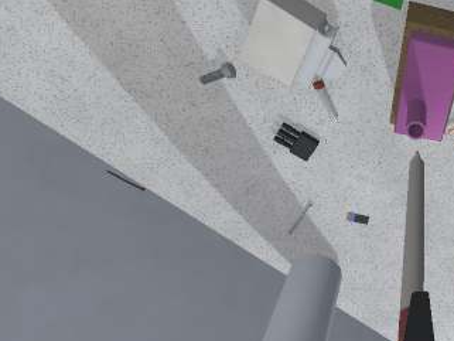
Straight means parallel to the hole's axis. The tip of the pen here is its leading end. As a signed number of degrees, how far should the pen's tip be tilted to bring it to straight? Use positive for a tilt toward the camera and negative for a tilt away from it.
+4°
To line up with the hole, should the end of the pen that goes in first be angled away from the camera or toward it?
toward
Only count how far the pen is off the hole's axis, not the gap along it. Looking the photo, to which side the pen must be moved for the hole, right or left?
Left
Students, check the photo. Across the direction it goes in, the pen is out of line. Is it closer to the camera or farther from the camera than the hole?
Closer
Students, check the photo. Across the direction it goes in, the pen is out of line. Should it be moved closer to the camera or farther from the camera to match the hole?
Farther
